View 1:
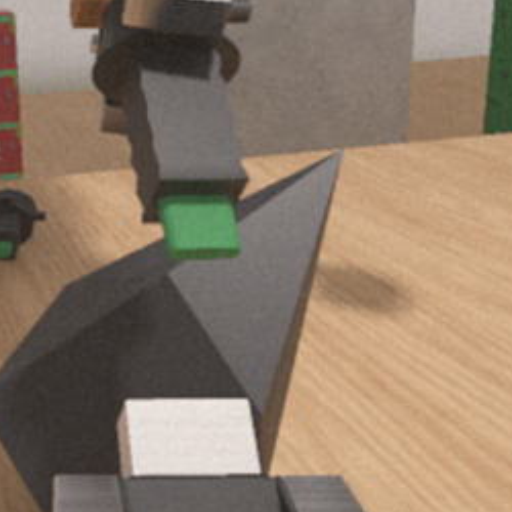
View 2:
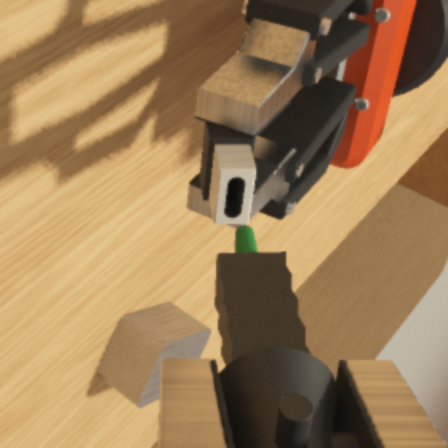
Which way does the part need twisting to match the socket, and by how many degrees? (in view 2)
Clockwise, 3.7°
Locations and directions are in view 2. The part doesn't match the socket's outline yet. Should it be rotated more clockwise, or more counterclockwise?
It should be rotated more clockwise.
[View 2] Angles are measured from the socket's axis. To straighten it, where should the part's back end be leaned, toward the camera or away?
It should be leaned toward the camera.
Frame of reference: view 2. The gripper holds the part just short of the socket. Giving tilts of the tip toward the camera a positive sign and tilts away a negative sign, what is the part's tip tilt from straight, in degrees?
+2.2°
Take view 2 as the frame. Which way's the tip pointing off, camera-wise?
Toward the camera.
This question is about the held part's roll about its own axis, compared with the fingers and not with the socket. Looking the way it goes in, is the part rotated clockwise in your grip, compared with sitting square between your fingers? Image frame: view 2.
No
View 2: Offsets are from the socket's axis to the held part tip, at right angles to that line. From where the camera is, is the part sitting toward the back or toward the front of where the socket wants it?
front
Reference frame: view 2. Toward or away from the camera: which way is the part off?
Toward the camera
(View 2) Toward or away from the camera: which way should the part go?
Away from the camera
